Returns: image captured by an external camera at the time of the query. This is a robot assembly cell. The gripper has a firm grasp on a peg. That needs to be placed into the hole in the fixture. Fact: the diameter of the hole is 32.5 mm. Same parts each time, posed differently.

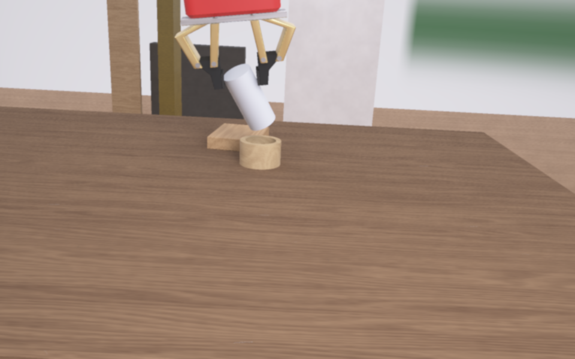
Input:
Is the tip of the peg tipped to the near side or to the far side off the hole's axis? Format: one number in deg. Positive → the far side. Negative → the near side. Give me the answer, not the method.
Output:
18.8
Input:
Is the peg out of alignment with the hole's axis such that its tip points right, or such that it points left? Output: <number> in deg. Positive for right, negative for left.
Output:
26.3
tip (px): x=262, y=121

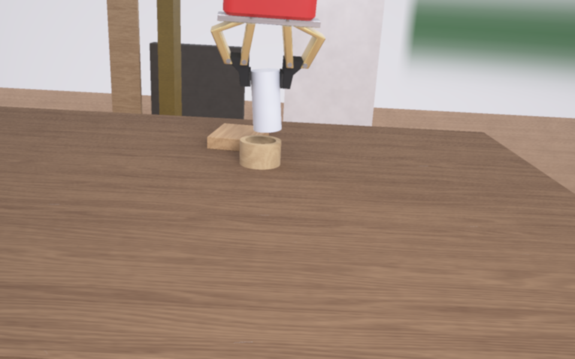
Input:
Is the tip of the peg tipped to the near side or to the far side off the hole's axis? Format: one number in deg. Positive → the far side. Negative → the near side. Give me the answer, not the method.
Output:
0.6
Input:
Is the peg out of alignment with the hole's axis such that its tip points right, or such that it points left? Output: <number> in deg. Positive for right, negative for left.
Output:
4.7
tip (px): x=267, y=129

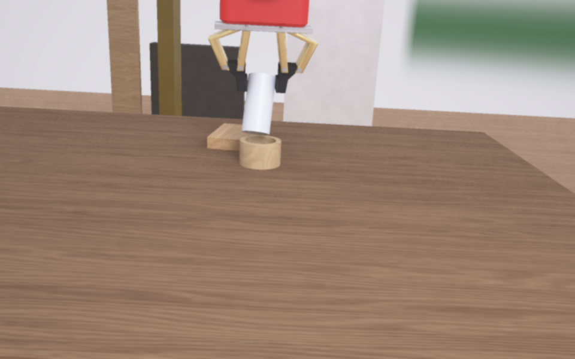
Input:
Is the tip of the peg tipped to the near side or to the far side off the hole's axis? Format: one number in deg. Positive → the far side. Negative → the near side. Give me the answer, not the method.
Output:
-20.8
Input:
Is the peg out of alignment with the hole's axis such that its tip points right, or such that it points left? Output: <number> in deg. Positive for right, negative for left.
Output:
-4.7
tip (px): x=255, y=133

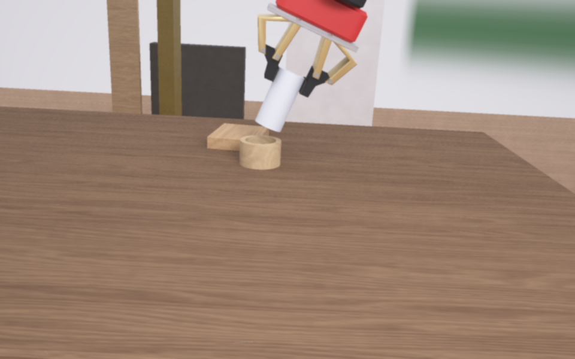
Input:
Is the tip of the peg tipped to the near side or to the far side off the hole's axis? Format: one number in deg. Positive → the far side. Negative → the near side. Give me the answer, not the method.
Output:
-3.7
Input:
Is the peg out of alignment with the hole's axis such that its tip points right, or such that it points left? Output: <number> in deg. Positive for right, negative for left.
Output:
-21.6
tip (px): x=267, y=125

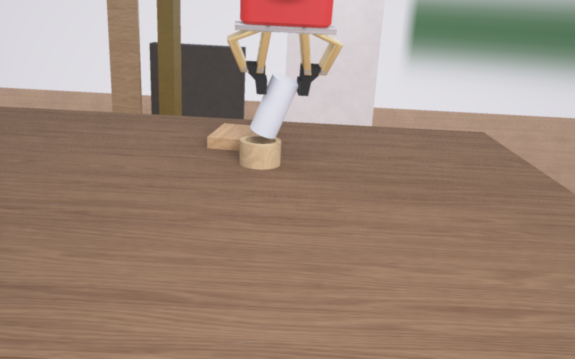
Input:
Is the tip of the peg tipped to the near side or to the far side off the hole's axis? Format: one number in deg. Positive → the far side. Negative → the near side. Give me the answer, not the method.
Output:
7.2
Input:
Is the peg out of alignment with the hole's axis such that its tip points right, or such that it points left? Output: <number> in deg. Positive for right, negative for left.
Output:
-20.3
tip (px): x=263, y=131

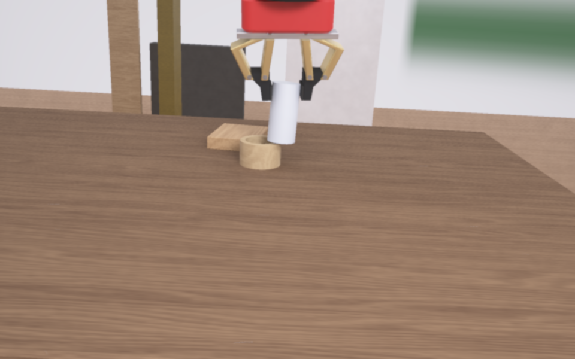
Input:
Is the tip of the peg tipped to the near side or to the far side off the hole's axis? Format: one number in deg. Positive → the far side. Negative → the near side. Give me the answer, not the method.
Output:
-2.5
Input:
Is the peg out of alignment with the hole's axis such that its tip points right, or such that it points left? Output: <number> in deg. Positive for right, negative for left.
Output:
-2.7
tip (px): x=280, y=140
